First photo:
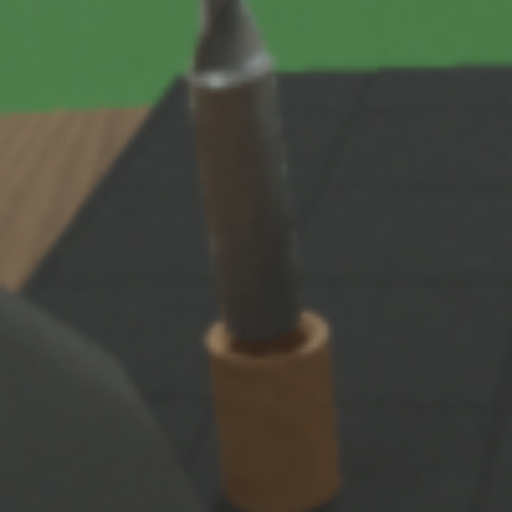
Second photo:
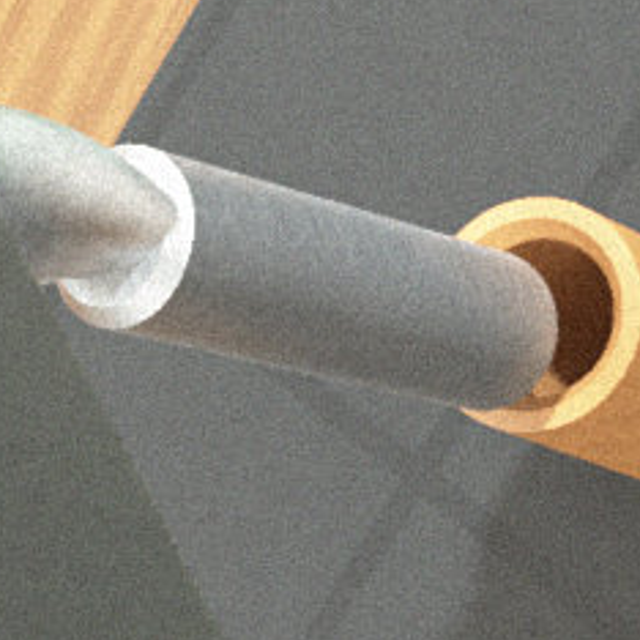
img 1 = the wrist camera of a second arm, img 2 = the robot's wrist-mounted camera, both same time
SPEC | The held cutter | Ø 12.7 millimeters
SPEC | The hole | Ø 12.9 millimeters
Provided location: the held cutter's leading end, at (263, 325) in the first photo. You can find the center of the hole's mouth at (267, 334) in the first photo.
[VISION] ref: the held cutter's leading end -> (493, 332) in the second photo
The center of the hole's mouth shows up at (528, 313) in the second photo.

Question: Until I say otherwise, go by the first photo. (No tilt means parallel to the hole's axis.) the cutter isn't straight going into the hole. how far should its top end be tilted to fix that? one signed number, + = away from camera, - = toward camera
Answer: +4.4°

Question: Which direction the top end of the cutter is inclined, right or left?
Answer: It is inclined to the left.

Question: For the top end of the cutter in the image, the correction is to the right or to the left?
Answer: right

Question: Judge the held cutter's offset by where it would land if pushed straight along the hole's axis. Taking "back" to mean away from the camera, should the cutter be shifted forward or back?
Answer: back
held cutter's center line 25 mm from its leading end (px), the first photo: (244, 183)
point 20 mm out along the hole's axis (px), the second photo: (387, 254)
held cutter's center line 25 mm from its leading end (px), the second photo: (293, 280)
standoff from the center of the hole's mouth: 3 mm
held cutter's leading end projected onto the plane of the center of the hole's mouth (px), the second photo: (512, 340)
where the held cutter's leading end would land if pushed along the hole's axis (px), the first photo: (264, 341)
